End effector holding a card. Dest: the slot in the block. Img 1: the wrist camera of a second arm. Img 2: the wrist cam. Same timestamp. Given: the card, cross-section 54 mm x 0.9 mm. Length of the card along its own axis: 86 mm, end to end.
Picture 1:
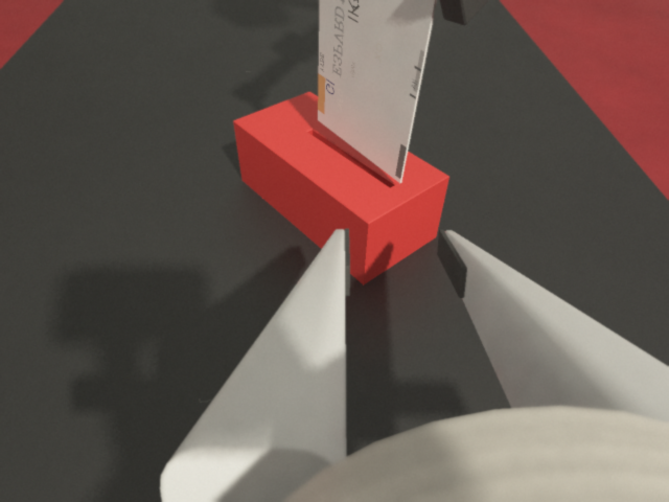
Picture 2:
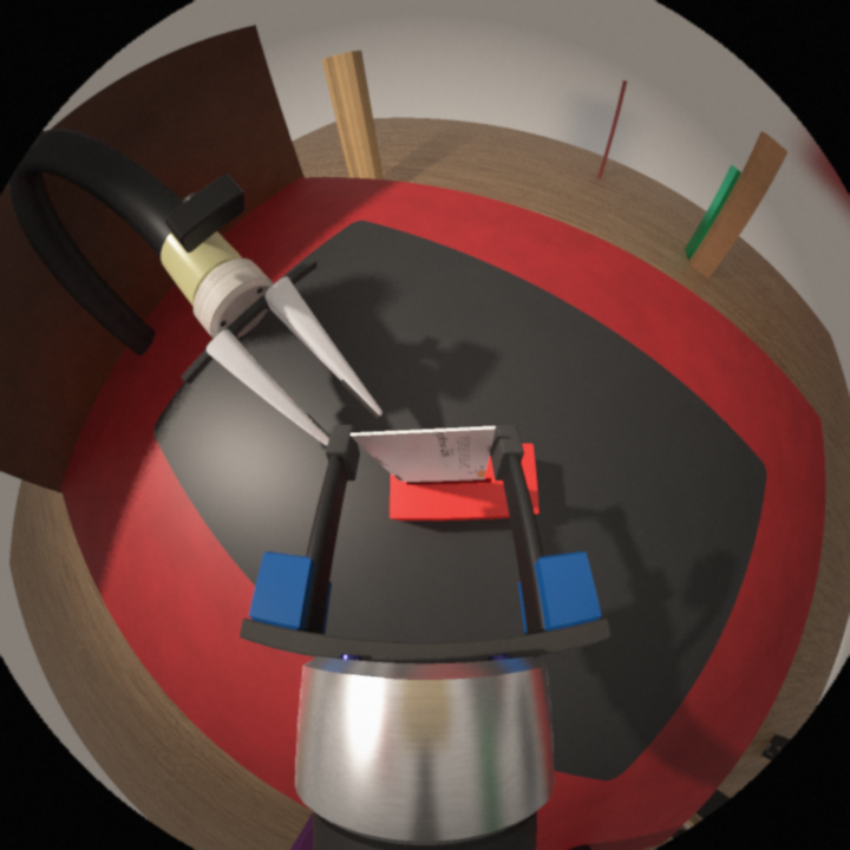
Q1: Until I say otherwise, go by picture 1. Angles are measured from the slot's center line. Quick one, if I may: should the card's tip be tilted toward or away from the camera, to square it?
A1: Toward
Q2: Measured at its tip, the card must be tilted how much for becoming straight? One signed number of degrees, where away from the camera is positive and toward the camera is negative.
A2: -5°
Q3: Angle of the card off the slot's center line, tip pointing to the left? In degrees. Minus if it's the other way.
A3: 2
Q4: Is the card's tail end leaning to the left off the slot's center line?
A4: no
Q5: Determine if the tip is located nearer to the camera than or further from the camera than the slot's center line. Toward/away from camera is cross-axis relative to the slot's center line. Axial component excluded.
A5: nearer
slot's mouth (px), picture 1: [348, 155]
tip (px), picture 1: [357, 149]
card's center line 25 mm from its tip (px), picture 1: [361, 99]
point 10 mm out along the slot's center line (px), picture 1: [349, 136]
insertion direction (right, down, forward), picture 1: [-0.01, 0.70, 0.71]
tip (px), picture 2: [441, 480]
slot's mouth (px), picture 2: [449, 481]
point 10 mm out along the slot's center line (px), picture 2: [450, 478]
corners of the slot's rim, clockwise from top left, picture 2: [406, 479], [492, 477], [492, 482], [406, 484]
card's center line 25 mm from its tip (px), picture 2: [437, 470]
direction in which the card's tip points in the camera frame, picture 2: [0.14, 0.38, 0.91]
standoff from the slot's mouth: 6.0 mm
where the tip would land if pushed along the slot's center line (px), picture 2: [441, 481]
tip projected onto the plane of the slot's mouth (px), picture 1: [356, 161]
